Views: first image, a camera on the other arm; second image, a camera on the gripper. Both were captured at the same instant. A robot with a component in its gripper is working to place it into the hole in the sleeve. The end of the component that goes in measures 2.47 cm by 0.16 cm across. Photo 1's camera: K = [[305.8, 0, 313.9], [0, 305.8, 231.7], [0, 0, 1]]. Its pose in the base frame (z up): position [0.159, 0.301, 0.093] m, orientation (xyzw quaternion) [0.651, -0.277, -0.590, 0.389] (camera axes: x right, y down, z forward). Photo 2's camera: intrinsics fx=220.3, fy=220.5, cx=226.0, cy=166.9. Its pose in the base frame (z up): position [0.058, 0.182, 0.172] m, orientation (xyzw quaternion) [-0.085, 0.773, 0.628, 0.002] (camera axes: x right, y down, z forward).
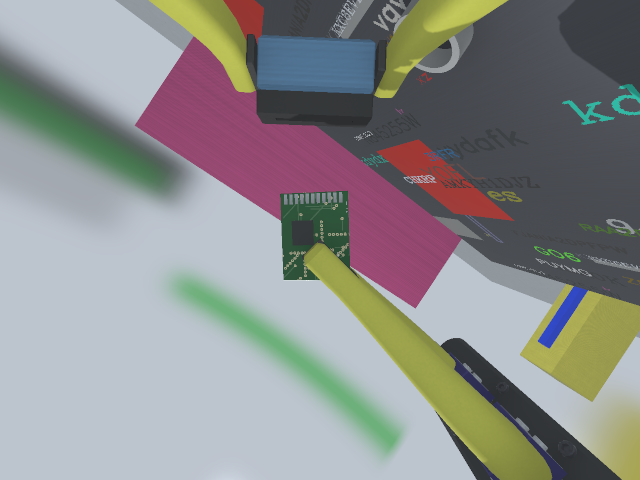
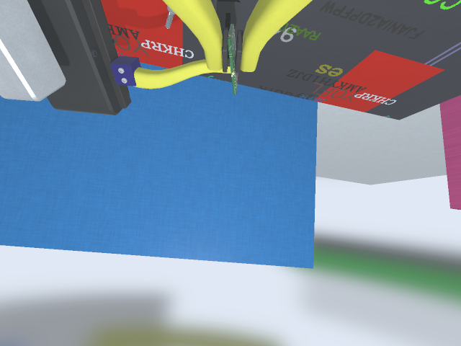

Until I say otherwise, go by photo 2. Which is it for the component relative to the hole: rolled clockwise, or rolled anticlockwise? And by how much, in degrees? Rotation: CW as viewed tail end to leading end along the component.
anticlockwise, 9°
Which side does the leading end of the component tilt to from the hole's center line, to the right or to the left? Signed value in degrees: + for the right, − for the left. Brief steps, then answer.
Leading end at [234, 49]
30 mm back along its center line: [232, 67]
If it were straight, that would be at [235, 71]
The difference has a component of 2.8 px to the left
At about 2.14 px/mm, that's 2.8 / 2.14 = 1.3 mm
Its tail end leans asin(1.3 / 30) = 2° that way, so its leading end points to the right
Answer: 2
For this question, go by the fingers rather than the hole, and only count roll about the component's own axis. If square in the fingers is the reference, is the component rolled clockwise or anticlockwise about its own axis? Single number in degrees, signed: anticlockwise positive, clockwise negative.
9
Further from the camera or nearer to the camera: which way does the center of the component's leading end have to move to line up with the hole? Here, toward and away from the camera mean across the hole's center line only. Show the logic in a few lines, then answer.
Photo 2: leading end at [234, 49], hole at [227, 37]
Photo 1: leading end at [313, 192], hole at [314, 120]
Let g be the gap along the axis, d the offset away from photo 2's camera, and s the offset to the right in photo 2
s ≈ 4.5 mm
In photo 2 it looks 5.6 mm out along the axis: 0.27 g + 0.96 d - 0.05 s = 5.6
In photo 1 it looks 24.3 mm out along the axis: 0.97 g + 0.25 s = 24.3
Solving: g = 23.9 mm, d = -0.7 mm
Answer: further
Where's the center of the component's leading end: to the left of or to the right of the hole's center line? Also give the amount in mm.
right, 4.5 mm
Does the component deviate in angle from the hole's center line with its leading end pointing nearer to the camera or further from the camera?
further
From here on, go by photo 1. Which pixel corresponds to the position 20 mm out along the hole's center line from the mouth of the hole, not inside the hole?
[312, 180]
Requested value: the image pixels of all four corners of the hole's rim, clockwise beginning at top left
[275, 117], [352, 121], [351, 123], [276, 120]
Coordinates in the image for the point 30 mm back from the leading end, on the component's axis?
[316, 274]
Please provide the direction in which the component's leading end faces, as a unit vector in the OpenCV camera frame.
[-0.03, -1.00, -0.05]
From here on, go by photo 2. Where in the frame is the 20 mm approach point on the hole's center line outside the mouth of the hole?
[226, 48]
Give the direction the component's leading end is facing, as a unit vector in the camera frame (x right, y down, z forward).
[0.06, -0.67, 0.74]
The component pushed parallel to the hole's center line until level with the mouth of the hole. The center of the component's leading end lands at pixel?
[234, 36]
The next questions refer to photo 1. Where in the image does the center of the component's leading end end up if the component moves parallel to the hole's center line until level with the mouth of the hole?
[316, 124]
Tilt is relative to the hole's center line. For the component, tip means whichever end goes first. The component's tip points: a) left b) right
a
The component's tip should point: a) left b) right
b
